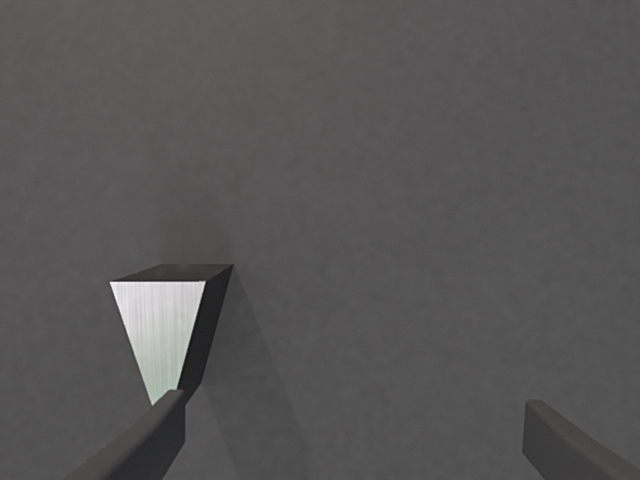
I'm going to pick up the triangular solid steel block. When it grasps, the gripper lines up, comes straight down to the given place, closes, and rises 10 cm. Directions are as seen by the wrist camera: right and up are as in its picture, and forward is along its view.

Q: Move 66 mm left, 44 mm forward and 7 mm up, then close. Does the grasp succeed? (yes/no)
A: yes

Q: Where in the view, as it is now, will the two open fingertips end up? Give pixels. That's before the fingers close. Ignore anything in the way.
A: [55, 347] and [296, 354]

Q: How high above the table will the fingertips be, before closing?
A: 24 mm
